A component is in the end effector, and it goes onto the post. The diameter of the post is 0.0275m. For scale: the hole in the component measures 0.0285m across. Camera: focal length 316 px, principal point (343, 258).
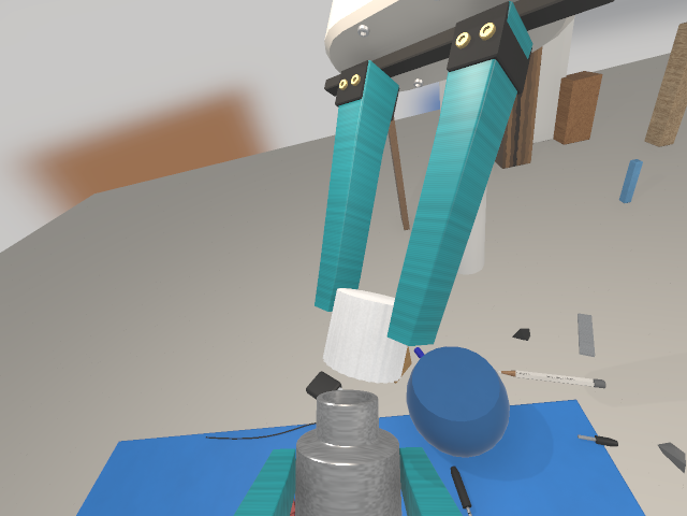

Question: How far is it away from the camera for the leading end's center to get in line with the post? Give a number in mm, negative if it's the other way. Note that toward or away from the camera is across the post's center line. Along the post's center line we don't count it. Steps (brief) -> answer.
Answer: Leading end at (361, 365), post at (347, 396)
Gap along the axis ≈ 15.0 mm
Pushed straight on, it lands at (362, 403)
Its miss has a component of 7.0 px closer to the camera
Scale that way ≈ 0.6 px/mm
Offset = 7.0 / 0.6 = 11.7 mm
So: 11.7

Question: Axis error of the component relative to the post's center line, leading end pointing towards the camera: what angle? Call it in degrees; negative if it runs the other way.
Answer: -11

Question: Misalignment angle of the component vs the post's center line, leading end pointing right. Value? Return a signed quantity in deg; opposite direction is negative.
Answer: -13

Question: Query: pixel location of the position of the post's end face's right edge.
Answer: (376, 396)

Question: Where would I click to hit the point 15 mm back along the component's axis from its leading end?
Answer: (369, 330)

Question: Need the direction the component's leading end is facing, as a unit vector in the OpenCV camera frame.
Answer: [-0.21, 0.98, 0.01]

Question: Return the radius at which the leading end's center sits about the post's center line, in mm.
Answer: 13.2
